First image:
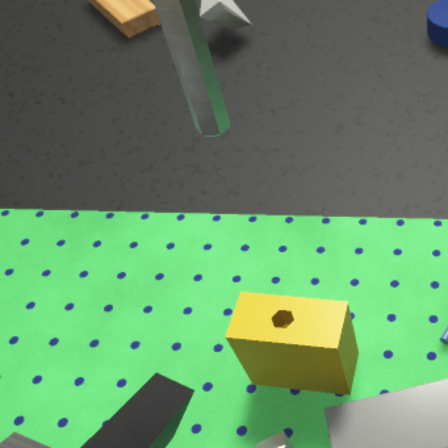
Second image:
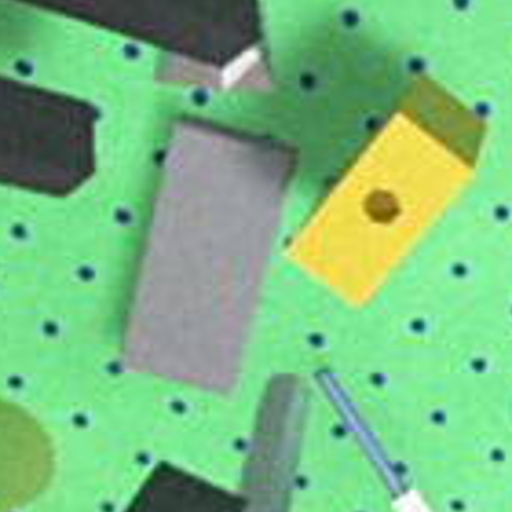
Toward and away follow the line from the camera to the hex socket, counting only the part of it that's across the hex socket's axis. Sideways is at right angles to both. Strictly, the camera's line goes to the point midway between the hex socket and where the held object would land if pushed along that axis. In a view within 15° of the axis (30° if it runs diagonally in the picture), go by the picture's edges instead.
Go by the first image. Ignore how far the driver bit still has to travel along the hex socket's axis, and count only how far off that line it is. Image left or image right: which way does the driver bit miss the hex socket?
Image right
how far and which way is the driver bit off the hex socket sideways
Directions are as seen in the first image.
1.8 mm right
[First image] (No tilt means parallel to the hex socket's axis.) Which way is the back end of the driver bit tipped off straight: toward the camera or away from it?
The back end is tipped away from the camera.
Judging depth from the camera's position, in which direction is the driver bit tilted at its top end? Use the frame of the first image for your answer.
Away from the camera's position
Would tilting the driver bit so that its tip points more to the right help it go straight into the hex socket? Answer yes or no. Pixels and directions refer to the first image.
yes
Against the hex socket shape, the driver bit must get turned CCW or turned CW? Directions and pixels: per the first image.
CW
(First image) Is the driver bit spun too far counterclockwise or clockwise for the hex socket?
Counterclockwise
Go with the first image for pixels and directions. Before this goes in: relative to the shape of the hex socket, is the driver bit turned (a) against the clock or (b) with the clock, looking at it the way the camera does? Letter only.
a
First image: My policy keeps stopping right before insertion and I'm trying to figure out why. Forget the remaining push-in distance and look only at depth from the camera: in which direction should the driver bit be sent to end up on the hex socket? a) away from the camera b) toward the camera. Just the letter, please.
a
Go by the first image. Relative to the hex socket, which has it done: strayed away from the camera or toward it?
toward
